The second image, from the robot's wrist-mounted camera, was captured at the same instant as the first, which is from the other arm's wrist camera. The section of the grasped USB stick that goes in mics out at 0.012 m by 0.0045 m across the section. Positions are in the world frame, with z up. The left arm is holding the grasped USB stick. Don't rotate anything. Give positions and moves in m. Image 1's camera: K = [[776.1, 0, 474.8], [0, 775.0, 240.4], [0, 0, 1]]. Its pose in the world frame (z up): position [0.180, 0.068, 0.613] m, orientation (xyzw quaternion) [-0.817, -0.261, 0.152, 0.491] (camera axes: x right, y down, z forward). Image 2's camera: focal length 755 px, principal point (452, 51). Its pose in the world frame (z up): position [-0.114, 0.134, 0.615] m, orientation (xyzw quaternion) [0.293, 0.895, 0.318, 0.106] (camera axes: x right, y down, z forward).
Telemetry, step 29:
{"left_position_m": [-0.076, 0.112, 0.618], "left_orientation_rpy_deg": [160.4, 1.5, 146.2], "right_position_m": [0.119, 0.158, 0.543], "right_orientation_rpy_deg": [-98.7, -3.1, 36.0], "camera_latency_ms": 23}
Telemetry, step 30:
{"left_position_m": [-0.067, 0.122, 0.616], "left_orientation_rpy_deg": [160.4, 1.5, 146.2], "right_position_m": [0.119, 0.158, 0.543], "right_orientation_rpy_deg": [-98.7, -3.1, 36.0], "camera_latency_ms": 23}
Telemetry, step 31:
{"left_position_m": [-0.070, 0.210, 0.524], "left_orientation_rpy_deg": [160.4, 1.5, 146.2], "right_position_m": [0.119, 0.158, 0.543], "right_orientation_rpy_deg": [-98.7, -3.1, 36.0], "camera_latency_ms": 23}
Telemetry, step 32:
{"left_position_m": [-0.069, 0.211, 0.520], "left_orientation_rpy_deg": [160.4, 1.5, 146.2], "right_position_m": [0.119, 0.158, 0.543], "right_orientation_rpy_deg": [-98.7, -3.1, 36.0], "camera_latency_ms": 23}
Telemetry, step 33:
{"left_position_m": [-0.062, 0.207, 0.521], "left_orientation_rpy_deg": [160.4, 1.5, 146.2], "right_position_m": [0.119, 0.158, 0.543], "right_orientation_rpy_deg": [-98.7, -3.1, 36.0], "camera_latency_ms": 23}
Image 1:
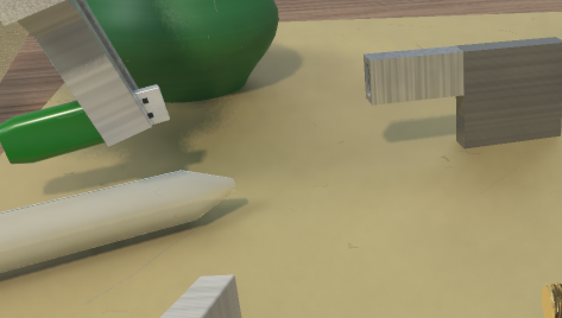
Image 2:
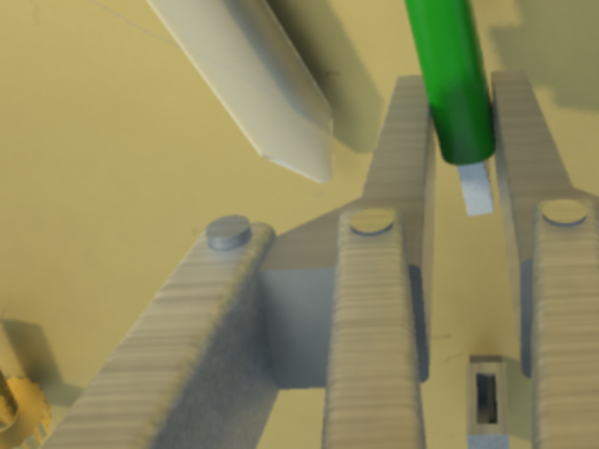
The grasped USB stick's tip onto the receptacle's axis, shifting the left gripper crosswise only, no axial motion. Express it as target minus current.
[0.000, 0.000, 0.001]
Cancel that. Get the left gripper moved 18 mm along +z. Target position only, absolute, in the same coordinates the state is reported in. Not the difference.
[-0.062, 0.207, 0.539]
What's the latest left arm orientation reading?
[160.4, 1.5, 146.2]
